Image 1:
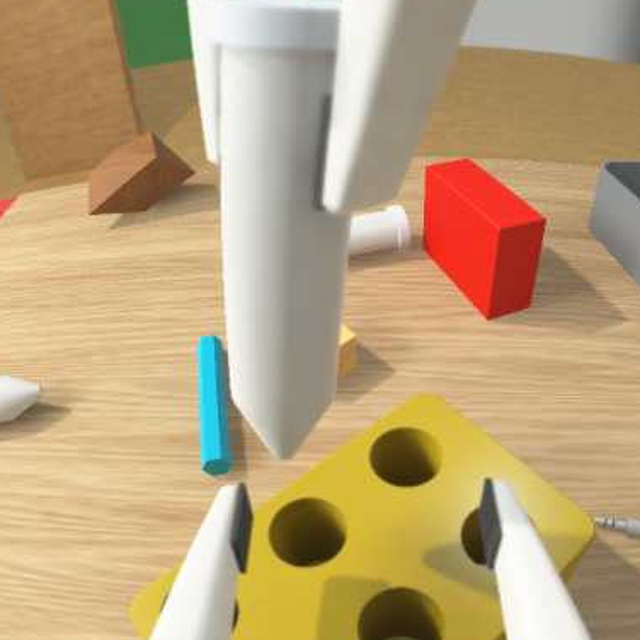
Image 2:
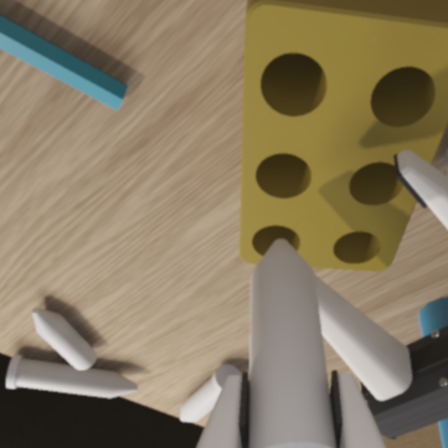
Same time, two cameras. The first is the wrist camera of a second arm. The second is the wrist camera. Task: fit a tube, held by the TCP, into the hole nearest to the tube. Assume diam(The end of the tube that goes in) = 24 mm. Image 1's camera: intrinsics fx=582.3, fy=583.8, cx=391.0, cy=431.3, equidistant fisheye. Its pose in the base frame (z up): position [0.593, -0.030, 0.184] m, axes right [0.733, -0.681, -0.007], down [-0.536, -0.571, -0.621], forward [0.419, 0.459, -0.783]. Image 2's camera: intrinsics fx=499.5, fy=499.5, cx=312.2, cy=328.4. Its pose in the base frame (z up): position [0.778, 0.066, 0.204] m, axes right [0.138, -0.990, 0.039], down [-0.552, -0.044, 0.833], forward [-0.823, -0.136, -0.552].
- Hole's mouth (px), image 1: [307, 531]
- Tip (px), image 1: [283, 451]
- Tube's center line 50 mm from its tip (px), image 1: [285, 280]
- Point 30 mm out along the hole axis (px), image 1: [293, 477]
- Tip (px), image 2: [280, 244]
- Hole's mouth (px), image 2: [283, 176]
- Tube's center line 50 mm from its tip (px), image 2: [286, 337]
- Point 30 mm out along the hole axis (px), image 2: [284, 225]
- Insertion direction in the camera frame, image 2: [-0.04, -0.83, 0.55]
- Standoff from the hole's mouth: 41 mm
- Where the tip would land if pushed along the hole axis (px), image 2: [280, 177]
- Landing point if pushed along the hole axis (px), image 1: [304, 529]
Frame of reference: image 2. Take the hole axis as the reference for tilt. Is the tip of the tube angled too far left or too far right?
Too far left
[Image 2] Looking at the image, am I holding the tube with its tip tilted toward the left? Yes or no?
Yes
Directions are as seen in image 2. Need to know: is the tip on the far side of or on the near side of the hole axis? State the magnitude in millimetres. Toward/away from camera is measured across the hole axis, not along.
0 mm
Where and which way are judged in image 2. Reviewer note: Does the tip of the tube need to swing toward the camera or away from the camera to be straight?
The tip needs to swing 10° toward the camera.
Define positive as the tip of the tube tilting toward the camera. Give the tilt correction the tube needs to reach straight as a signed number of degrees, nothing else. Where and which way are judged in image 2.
10
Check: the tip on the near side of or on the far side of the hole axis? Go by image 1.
Far side
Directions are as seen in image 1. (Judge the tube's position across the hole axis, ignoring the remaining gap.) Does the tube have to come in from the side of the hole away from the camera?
Yes
